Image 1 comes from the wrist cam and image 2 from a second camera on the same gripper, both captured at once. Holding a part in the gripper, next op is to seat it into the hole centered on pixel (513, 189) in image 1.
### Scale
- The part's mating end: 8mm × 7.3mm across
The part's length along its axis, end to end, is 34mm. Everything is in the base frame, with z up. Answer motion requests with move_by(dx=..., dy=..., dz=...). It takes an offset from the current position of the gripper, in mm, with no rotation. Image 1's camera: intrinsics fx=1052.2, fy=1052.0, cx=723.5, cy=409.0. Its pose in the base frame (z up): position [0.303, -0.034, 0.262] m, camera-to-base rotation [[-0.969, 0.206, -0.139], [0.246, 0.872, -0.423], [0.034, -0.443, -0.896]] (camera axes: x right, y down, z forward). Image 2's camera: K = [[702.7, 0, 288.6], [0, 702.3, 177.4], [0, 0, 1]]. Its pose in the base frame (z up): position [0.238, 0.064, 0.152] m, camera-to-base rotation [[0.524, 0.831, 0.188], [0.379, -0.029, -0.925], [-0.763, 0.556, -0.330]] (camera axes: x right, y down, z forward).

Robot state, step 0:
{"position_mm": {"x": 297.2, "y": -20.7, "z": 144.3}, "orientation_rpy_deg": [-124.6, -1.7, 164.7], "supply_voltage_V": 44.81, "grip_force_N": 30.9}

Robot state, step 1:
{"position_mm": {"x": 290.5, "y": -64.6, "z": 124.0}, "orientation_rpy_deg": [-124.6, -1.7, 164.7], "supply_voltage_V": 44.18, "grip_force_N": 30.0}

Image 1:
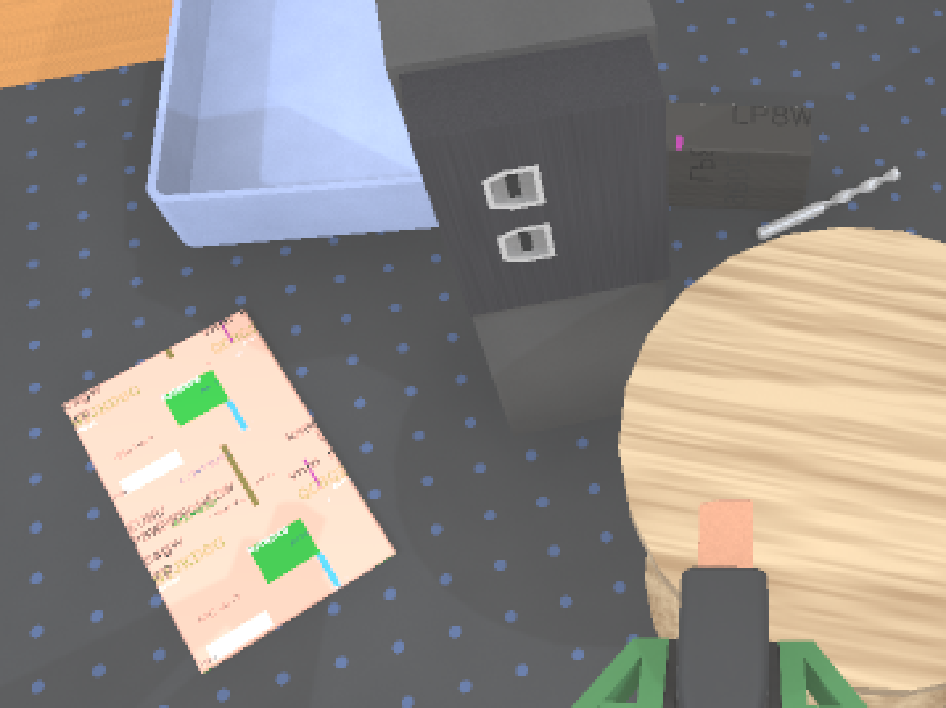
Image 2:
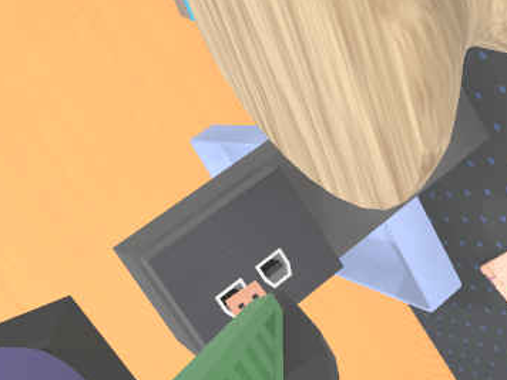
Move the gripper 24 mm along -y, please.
move_by(dx=0.0, dy=-24.0, dz=0.0)

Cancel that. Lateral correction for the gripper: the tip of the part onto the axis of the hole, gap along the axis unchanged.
move_by(dx=20.0, dy=0.0, dz=-11.4)

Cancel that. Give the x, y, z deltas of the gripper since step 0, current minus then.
{"x": -6.7, "y": -43.9, "z": -20.3}

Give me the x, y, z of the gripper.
{"x": 290.5, "y": -64.6, "z": 124.0}
